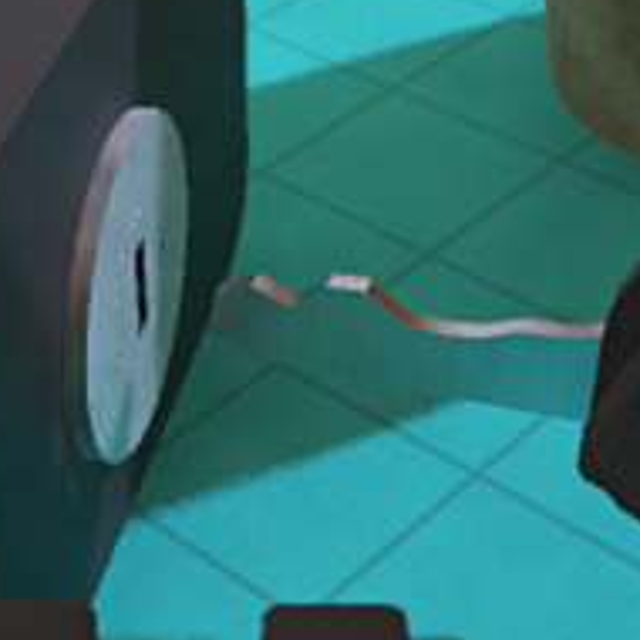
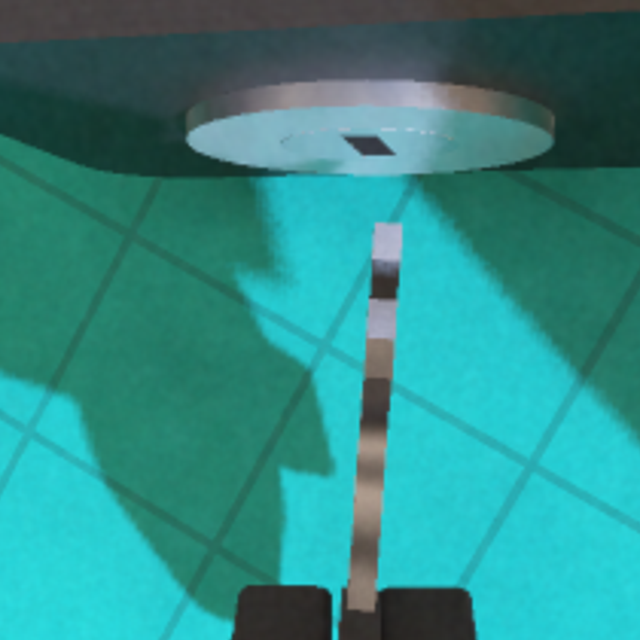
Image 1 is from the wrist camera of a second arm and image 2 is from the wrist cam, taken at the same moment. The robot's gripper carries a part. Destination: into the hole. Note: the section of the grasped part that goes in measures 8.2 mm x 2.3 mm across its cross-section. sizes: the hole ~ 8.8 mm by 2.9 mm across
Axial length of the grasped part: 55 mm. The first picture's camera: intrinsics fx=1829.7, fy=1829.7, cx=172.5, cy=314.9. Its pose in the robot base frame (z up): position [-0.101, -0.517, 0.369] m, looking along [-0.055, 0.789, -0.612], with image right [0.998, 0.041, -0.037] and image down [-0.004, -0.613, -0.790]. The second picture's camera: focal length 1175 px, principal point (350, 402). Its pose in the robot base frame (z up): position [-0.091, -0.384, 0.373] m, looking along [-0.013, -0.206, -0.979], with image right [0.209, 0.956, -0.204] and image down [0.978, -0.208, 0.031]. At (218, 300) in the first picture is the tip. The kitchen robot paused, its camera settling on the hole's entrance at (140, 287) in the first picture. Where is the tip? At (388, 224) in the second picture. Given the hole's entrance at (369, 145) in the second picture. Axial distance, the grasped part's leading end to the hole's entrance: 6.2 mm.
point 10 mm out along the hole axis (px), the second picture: (368, 271)
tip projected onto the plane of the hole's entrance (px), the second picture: (389, 148)
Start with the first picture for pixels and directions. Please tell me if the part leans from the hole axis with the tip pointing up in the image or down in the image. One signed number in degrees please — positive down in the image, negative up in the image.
-3
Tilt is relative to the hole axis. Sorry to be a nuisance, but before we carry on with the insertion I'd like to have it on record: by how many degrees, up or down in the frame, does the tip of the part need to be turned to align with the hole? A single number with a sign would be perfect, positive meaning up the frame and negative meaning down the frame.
-3°
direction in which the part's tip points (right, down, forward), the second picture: [0.07, -1.00, -0.06]
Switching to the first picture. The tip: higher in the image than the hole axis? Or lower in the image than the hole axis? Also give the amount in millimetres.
0.2 mm lower
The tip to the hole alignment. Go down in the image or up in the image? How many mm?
0.2 mm up
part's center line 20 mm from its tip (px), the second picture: (370, 469)
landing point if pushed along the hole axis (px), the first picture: (146, 290)
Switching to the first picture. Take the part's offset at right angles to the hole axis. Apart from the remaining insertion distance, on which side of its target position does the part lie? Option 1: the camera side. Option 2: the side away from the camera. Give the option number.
2
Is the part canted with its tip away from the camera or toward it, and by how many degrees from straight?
Tip away from the camera, 3°
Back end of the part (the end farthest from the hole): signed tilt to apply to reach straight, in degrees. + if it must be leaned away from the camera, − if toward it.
3°
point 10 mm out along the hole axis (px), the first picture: (260, 303)
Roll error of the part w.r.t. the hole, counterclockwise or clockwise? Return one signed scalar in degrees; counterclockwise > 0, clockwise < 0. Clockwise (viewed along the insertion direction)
-11
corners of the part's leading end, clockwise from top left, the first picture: (223, 281), (222, 308), (213, 319), (215, 292)
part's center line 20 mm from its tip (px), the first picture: (459, 345)
